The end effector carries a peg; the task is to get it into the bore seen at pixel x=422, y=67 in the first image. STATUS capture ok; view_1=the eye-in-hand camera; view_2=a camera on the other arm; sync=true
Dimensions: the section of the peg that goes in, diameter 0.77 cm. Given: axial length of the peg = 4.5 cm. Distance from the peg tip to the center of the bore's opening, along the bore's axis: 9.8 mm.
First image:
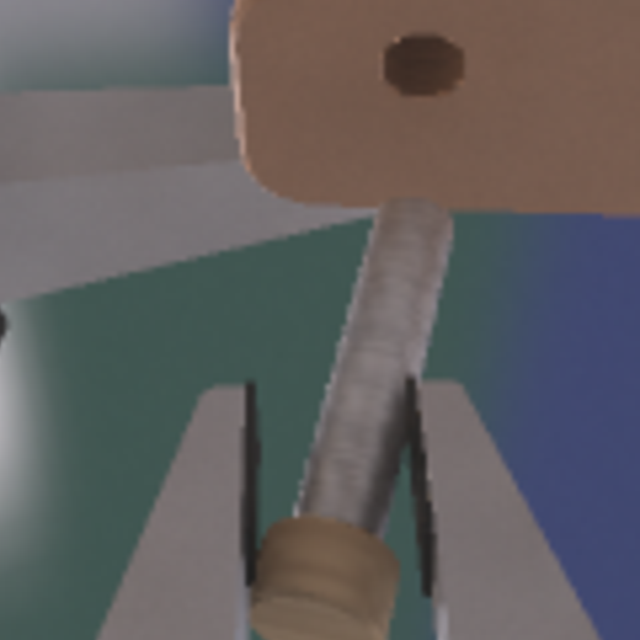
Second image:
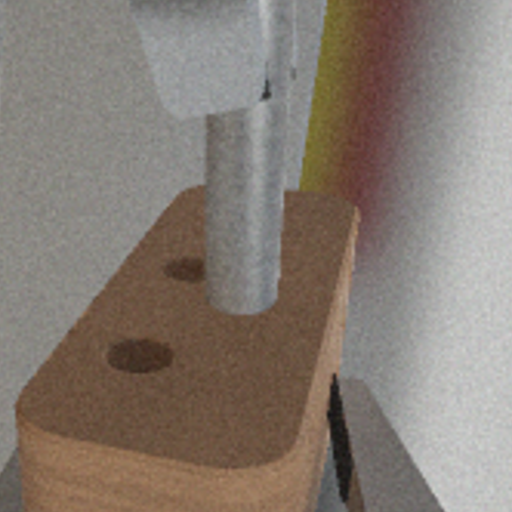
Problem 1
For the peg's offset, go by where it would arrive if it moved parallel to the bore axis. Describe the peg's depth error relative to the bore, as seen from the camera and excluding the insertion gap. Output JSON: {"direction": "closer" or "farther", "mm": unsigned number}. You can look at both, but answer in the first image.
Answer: {"direction": "farther", "mm": 11.6}
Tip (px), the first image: [414, 223]
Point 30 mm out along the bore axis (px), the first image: [410, 309]
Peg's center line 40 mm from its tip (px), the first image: [325, 579]
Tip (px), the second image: [240, 294]
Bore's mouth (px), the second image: [139, 353]
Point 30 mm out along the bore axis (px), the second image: [138, 101]
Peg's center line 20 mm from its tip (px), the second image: [246, 120]
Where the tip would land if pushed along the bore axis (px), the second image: [236, 370]
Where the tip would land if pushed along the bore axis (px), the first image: [418, 153]

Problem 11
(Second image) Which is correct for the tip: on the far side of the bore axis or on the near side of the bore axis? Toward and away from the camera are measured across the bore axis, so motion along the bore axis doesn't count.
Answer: Near side

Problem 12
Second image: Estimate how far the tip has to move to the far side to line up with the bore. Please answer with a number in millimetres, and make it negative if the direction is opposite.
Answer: 3.0
